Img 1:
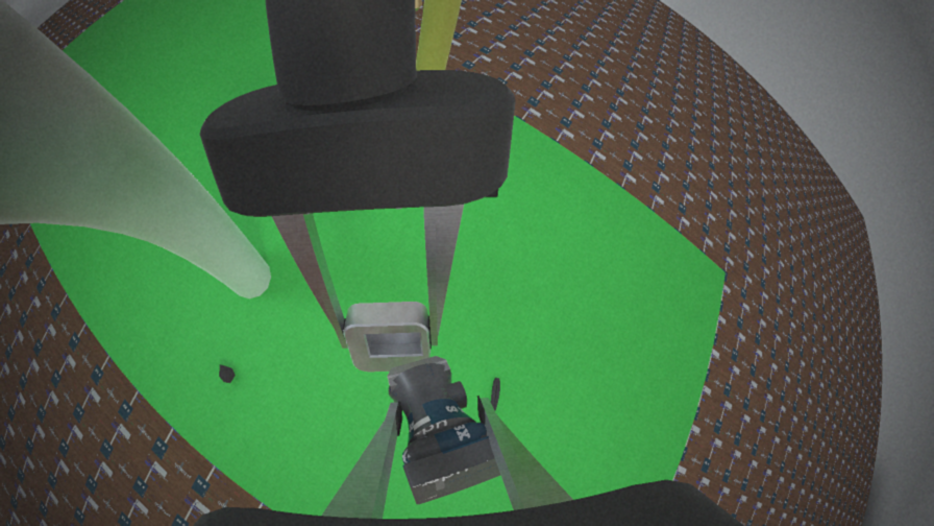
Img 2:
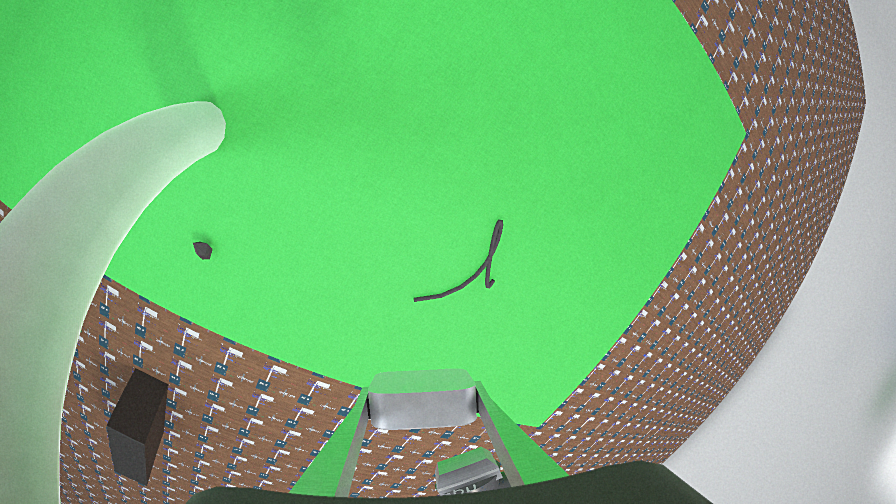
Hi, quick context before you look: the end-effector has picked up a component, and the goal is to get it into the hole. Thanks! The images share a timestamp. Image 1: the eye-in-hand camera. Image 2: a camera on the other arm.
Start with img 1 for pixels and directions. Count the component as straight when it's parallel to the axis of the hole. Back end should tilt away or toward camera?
away

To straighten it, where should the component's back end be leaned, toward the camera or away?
It should be leaned away from the camera.

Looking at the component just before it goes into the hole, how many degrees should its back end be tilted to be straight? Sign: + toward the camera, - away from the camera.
-4°

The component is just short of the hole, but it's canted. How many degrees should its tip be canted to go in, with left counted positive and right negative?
-17°

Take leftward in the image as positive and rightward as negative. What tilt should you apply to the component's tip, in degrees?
-17°

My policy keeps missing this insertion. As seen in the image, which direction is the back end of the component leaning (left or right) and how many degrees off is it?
Right, 17 degrees

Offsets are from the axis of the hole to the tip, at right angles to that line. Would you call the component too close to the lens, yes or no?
Yes

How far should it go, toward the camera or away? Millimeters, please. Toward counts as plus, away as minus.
-8.1 mm

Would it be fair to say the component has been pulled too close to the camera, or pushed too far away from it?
pulled

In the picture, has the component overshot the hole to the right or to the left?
It has overshot to the right.

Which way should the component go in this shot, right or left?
It should go left.
